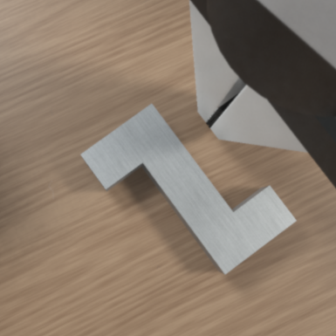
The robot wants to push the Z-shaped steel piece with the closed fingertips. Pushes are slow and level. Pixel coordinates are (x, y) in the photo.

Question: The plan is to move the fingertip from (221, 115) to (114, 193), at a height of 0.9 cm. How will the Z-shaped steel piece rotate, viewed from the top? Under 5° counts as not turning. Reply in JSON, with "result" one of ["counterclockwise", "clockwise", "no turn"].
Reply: {"result": "counterclockwise"}
